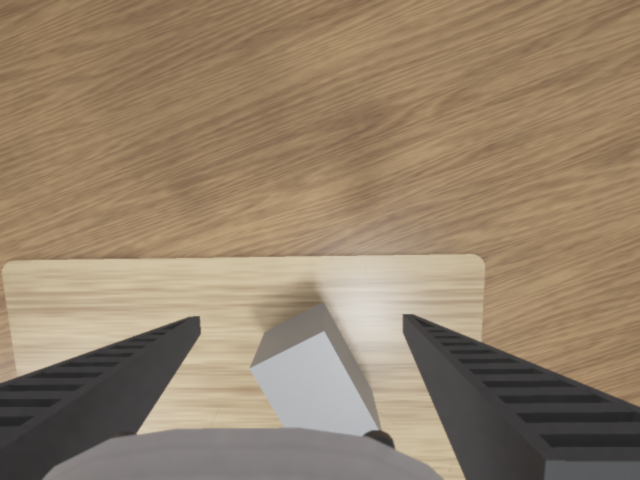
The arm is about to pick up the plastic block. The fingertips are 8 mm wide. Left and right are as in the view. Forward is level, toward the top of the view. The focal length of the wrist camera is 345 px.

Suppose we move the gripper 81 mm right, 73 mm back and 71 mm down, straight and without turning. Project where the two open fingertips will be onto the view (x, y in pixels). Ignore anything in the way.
[365, 388] and [496, 387]

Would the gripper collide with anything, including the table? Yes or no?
Yes
